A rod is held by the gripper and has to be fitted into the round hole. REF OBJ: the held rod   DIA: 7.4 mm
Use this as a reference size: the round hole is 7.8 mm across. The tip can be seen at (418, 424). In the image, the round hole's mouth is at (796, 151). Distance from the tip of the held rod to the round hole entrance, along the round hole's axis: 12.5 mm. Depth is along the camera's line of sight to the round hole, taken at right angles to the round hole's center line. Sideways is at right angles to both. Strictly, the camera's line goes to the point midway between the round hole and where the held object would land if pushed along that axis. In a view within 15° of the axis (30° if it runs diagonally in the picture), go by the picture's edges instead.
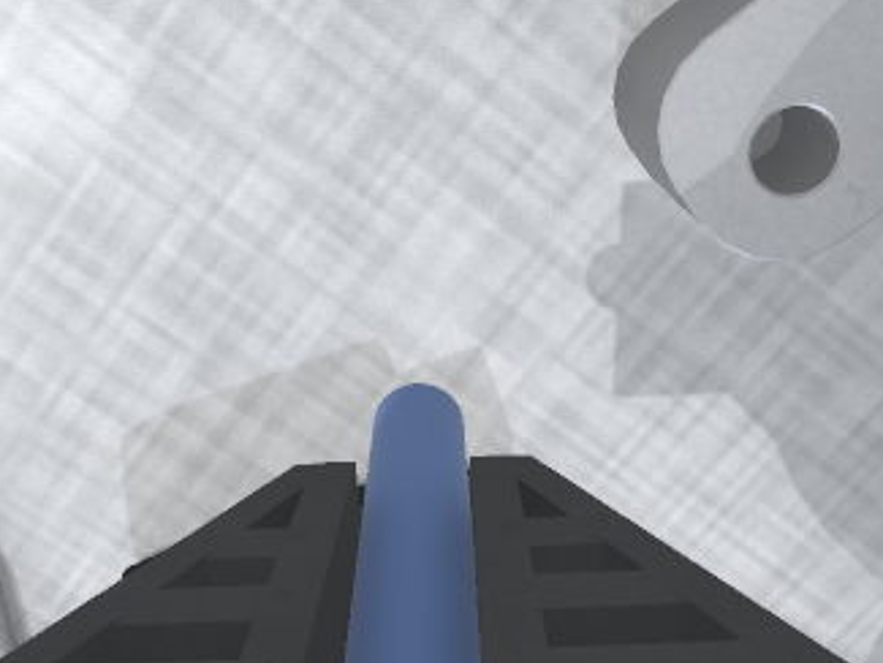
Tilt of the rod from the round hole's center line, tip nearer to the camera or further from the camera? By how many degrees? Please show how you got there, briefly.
Tip at (418, 424)
30 mm back along its center line: (414, 622)
If it were straight, that would be at (420, 626)
The difference has a component of 7.1 px nearer to the camera
At about 15.72 px/mm, that's 7.1 / 15.72 = 0.5 mm
Its tail end leans asin(0.5 / 30) = 1° that way, so its tip points further from the camera
Final answer: 1 deg further
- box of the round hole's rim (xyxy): [751, 106, 840, 195]
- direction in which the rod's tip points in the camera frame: [-0.01, -0.33, 0.95]
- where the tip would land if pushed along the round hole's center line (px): (418, 371)
